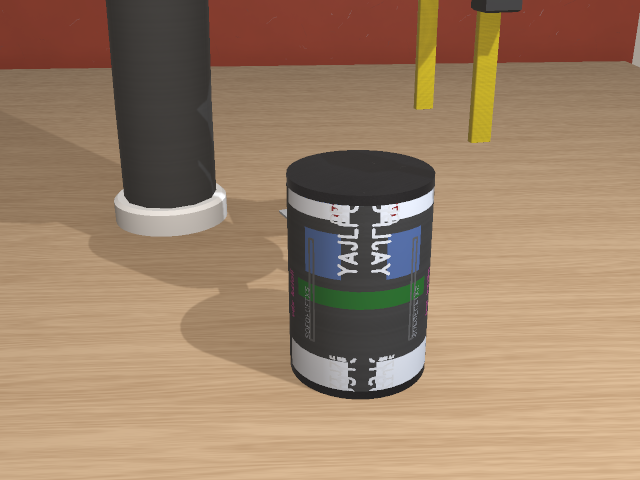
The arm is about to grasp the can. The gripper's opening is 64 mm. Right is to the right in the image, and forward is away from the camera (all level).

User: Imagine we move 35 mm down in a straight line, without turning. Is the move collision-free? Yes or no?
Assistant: Yes
